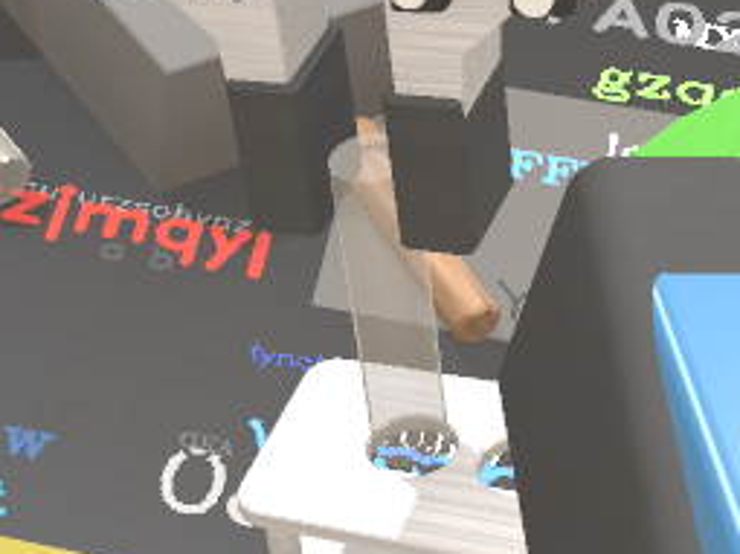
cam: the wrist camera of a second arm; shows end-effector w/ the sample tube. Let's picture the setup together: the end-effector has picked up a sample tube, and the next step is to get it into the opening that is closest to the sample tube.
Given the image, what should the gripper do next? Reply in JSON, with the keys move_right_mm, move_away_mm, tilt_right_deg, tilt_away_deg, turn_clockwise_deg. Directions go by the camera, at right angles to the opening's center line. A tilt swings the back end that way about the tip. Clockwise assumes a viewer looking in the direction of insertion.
{"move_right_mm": 0.0, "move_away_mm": 0.0, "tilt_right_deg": 0, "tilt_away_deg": 0, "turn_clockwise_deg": 0}

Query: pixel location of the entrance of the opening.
(411, 445)

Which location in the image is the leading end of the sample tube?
(411, 444)

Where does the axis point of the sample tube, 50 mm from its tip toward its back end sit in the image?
(372, 169)

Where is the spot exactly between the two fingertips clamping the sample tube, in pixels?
(381, 206)

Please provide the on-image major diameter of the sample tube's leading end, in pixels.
69 px

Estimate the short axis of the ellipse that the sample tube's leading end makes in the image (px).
45 px

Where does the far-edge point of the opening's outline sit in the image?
(408, 416)

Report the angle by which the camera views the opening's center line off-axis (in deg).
47.3°

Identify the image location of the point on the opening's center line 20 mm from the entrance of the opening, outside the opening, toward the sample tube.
(398, 342)

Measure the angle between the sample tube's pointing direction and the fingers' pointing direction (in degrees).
0.0°

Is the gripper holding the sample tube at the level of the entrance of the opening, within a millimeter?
yes

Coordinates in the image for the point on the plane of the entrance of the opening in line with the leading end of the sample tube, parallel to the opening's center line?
(411, 445)
